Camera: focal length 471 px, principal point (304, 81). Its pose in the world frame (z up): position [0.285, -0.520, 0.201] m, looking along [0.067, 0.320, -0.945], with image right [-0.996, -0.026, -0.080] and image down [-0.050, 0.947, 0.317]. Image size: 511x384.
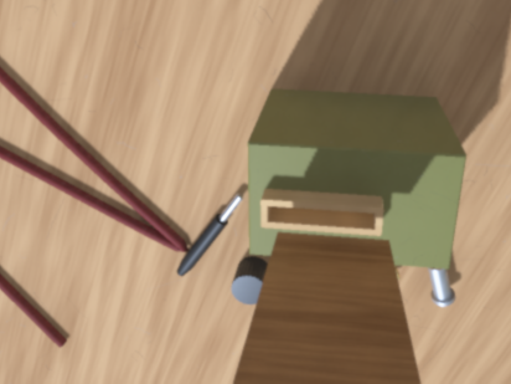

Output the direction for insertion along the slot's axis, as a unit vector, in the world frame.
[0.00, 0.00, -1.00]

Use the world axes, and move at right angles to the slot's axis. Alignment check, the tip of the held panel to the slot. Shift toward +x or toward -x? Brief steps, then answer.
Move to the right ≈ -4.3 mm, along [-1.00, 0.01, 0.00]
Move away from the viewer ≈ -3.6 mm, along [0.01, 1.00, 0.00]
x: -4.3 × -1.0 + -3.6 × 0.01 = 4.3 mm
Answer: +x

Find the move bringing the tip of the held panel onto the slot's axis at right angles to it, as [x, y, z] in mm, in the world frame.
[4.3, -3.6, 0.0]

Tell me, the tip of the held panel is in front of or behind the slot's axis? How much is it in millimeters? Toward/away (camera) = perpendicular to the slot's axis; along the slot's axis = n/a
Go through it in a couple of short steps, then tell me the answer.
Tip at (332, 243), slot at (321, 217)
Gap along the axis ≈ 8.6 mm
Pushed straight in, it lands at (333, 227)
Its miss has a component of 9.0 px away from the viewer
Scale that way ≈ 2.49 px/mm
Offset = 9.0 / 2.49 = 3.6 mm
Answer: Behind, 3.6 mm

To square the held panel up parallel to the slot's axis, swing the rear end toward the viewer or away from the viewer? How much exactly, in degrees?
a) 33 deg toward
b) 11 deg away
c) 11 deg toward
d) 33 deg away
b

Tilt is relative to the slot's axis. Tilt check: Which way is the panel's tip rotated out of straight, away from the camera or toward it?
The tip is rotated 11° away from the camera.

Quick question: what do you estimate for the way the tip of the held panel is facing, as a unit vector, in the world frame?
[0.00, 0.19, -0.98]

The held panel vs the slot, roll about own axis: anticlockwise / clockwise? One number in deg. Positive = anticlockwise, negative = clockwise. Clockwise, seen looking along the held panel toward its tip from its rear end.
0

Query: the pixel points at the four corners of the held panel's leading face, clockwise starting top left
(277, 231), (389, 239), (388, 256), (277, 248)

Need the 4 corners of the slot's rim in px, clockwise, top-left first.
(267, 205), (376, 213), (374, 229), (267, 222)

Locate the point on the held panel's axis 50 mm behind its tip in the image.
(328, 349)

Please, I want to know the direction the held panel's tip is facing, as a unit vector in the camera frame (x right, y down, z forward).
[0.08, -0.13, 0.99]

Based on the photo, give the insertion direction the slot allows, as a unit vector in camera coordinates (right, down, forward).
[0.08, -0.32, 0.94]
